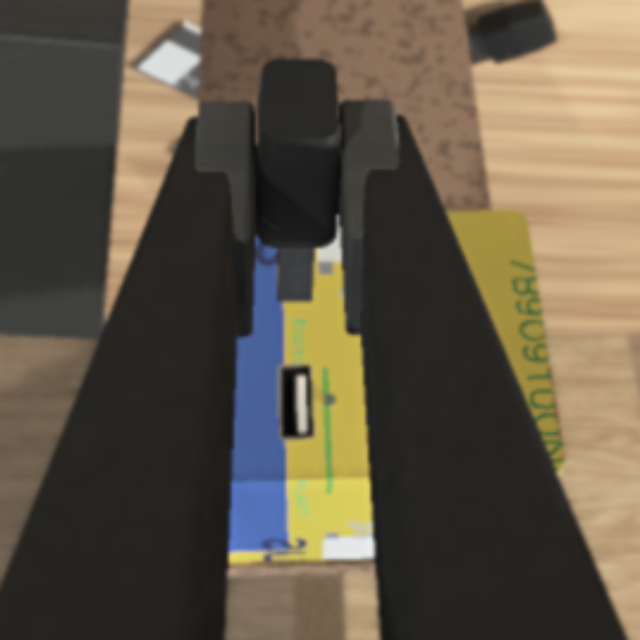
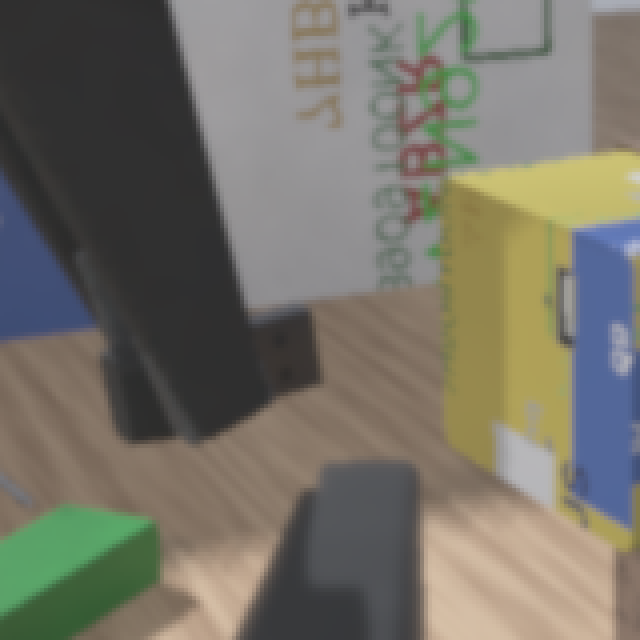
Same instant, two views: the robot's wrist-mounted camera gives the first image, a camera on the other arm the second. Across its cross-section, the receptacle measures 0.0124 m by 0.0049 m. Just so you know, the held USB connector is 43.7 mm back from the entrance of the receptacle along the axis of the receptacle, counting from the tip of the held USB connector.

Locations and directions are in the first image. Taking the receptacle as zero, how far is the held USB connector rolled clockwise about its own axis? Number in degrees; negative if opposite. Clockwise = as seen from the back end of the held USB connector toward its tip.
1
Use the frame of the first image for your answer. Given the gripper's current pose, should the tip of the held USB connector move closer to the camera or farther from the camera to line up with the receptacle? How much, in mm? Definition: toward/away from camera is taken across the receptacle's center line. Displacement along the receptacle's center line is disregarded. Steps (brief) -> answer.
The first image: tip at (294, 265), receptacle at (296, 401)
The second image: tip at (312, 342), receptacle at (565, 308)
Let g be the gap along the axis, d the offset away from the first image's camera, and s the offset to the right in the first image
s ≈ 0.1 mm
In the first image it looks 17.3 mm out along the axis: 0.43 g + 0.9 d = 17.3
In the second image it looks 37.7 mm out along the axis: 0.87 g + 0.17 d + 0.47 s = 37.7
Solving: g = 43.6 mm, d = -1.6 mm
=> Farther, 1.6 mm
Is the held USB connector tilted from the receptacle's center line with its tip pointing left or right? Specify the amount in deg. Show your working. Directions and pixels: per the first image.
Tip at (294, 265)
30 mm back along its center line: (299, 100)
If it were straight, that would be at (292, 123)
The difference has a component of 7.2 px right
At about 8.97 px/mm, that's 7.2 / 8.97 = 0.8 mm
Its back end leans asin(0.8 / 30) = 2° that way, so its tip points left
=> Left, 2°
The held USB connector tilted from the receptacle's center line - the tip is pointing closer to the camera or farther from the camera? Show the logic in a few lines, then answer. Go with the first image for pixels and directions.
Tip at (294, 265)
30 mm back along its center line: (299, 100)
If it were straight, that would be at (292, 123)
The difference has a component of 23.3 px farther from the camera
At about 7.01 px/mm, that's 23.3 / 7.01 = 3.3 mm
Its back end leans asin(3.3 / 30) = 6° that way, so its tip points closer to the camera
=> Closer
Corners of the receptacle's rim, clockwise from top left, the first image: (280, 366), (310, 365), (312, 437), (281, 438)
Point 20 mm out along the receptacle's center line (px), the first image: (295, 341)
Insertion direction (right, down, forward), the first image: [-0.01, 0.60, 0.80]
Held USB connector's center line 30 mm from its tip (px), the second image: (118, 397)
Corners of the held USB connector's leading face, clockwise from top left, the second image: (299, 300), (312, 308), (324, 384), (311, 376)
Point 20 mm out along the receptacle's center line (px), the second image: (454, 328)
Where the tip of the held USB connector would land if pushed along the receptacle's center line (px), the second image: (565, 298)
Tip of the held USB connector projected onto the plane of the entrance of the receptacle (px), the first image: (297, 410)
